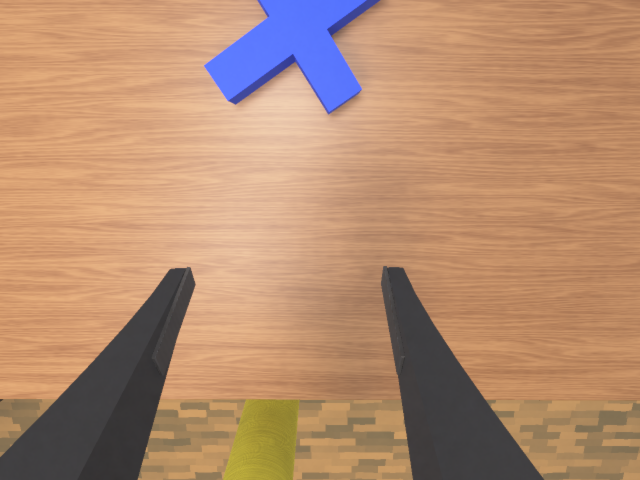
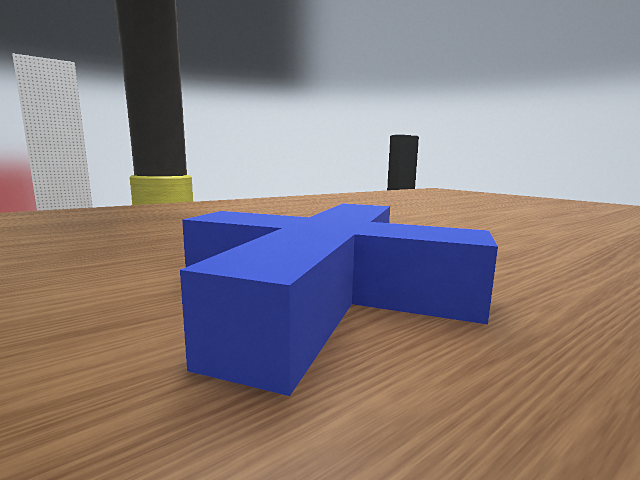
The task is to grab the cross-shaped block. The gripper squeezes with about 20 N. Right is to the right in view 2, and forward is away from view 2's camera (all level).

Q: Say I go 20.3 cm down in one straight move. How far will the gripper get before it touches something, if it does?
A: About 19.1 cm
